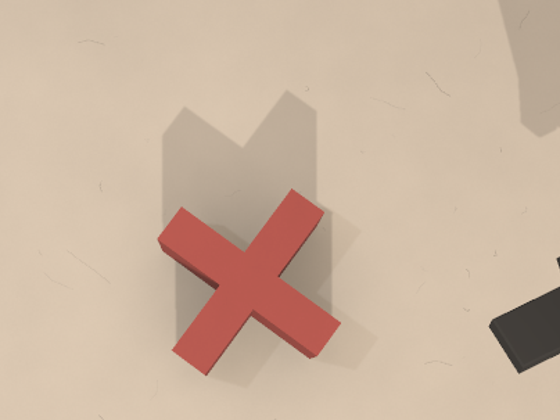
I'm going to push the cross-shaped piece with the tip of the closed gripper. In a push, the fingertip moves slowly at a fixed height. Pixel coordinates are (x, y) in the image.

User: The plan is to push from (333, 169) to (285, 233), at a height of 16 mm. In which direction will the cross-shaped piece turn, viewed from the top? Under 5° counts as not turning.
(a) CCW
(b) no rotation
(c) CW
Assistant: b
